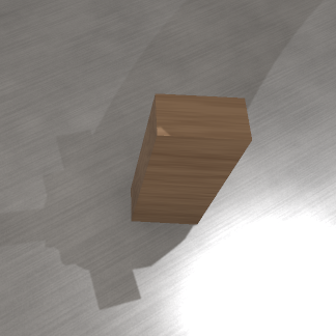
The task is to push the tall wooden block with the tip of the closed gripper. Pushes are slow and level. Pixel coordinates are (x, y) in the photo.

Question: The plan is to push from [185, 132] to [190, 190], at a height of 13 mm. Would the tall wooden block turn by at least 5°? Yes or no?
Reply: Yes
